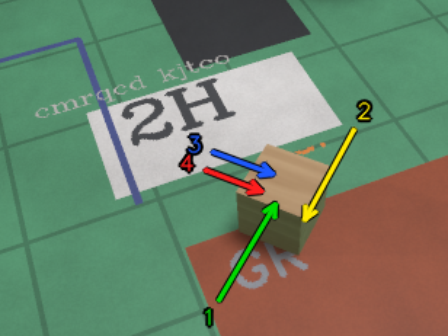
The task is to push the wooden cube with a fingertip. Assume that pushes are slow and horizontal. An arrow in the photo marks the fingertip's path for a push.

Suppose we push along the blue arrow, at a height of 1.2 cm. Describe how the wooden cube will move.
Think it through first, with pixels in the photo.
The push goes from [212, 152] to [272, 173].
In the photo, it goes mostly right.
The center of mass is at [282, 199].
The push's line passes above the center of mass.
Pushing right, above the center of mass, turns it clockwise.
Answer: It slides, and turns clockwise by about 40° (seen from above).
